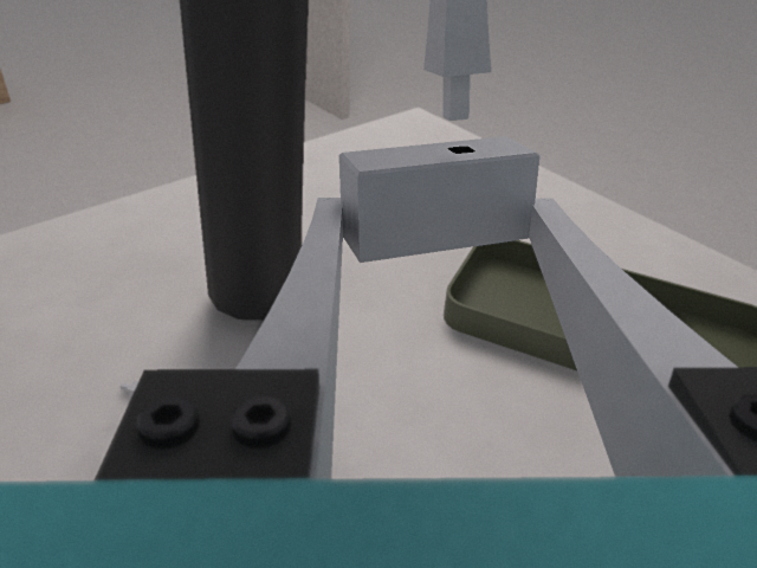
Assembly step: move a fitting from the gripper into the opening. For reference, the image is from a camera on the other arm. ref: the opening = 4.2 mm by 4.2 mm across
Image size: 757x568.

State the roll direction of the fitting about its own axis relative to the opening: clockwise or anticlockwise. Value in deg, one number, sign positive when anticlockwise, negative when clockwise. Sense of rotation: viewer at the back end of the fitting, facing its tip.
0.6
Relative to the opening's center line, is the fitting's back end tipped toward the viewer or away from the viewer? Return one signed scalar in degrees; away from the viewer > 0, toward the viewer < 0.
1.1
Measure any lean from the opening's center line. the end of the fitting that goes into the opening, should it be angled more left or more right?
left
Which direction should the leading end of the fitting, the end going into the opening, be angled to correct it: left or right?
left
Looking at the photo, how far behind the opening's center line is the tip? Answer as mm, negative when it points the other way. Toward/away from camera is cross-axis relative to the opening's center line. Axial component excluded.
-2.7
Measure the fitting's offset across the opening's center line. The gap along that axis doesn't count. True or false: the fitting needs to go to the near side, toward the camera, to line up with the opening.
False
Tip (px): (455, 117)
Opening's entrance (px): (461, 149)
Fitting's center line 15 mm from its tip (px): (457, 22)
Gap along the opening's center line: 6.2 mm
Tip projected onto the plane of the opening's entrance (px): (454, 154)
